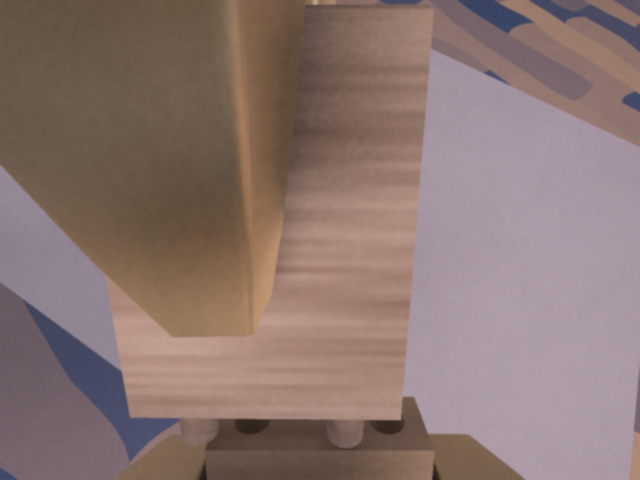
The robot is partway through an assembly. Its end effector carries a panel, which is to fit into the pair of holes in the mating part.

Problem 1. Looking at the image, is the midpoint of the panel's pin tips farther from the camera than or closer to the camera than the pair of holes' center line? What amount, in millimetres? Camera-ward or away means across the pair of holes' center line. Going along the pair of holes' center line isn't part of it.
3.0 mm closer

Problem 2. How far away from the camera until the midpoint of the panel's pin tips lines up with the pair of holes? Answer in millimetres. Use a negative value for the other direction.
+3.0

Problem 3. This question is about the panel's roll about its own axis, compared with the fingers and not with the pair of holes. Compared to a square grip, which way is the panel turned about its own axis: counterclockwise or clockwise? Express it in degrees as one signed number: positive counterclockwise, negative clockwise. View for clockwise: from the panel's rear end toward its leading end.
+3

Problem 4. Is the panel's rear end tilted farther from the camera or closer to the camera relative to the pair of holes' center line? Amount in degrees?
3° closer

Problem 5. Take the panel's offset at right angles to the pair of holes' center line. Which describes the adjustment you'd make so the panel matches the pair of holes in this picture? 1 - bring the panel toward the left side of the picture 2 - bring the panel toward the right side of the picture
2

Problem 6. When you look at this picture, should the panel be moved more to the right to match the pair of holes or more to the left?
right

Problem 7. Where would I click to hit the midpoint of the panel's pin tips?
(272, 436)

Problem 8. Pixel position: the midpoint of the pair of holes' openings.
(319, 420)

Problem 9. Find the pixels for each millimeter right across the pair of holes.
7.7

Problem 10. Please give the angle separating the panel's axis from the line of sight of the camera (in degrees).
45

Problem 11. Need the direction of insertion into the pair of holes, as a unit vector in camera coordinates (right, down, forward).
[0.00, 0.97, 0.23]

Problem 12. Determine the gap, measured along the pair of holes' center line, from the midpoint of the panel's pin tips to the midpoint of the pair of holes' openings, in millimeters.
0.7

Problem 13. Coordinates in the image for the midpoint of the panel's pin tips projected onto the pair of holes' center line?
(319, 416)

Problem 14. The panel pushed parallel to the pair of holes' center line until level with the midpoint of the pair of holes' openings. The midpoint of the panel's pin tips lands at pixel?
(272, 441)
